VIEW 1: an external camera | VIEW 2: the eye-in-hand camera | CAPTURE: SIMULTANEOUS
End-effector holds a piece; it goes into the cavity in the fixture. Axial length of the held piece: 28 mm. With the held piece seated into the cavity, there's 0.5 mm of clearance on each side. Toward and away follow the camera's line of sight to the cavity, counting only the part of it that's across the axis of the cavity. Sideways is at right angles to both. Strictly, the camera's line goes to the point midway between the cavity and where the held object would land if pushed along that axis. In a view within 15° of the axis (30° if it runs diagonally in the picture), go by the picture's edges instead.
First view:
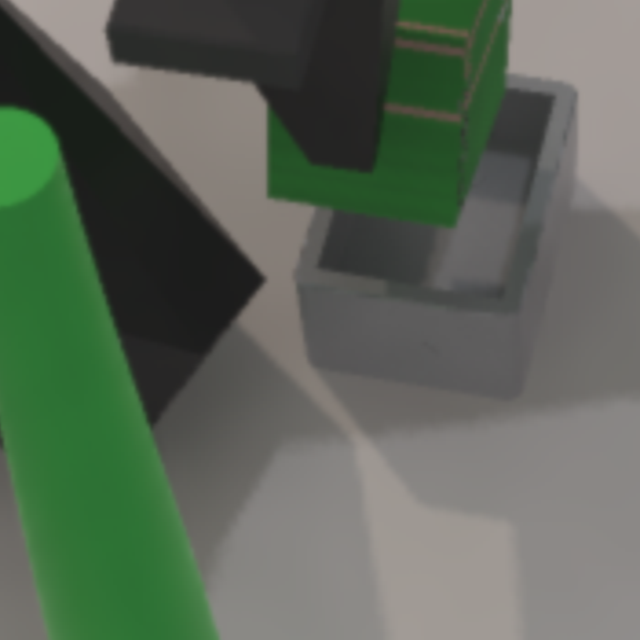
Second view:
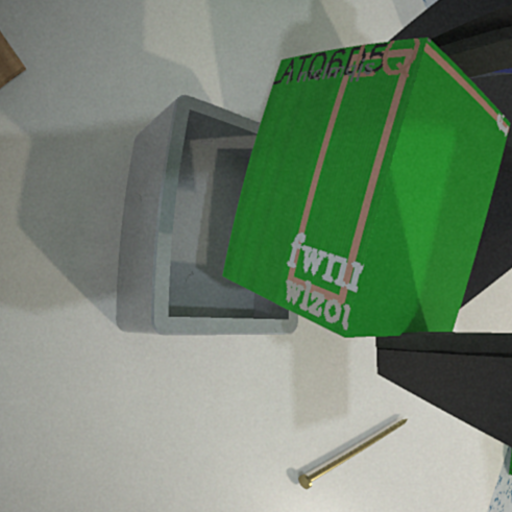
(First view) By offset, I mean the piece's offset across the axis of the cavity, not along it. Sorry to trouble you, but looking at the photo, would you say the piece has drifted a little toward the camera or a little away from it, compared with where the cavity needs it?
toward
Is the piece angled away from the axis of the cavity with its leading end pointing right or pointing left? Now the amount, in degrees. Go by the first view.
6° left
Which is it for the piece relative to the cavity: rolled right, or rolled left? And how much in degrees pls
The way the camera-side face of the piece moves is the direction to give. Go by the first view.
1° right
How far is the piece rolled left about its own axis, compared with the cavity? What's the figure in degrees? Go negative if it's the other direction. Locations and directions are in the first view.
-1
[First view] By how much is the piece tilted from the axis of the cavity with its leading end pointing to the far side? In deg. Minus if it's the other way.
-18
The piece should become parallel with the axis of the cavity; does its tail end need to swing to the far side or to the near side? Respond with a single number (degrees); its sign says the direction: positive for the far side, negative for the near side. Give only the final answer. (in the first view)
-18
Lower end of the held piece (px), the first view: (389, 141)
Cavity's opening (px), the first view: (438, 180)
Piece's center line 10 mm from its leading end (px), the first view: (392, 77)
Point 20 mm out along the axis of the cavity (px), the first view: (432, 85)
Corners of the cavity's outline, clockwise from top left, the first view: (376, 67), (556, 95), (502, 299), (316, 268)
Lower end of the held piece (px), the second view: (308, 182)
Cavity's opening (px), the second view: (238, 218)
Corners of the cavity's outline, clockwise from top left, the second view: (189, 109), (296, 149), (288, 319), (168, 316)
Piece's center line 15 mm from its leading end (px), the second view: (372, 192)
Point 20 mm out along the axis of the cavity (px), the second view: (313, 197)
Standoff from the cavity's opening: 13.4 mm
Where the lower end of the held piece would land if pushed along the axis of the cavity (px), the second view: (261, 197)
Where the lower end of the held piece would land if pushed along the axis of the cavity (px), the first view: (395, 203)
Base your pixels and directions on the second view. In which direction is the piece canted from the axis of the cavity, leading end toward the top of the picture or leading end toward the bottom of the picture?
Up
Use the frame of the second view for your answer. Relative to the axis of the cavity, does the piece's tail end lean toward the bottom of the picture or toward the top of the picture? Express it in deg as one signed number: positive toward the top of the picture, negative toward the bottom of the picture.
-16
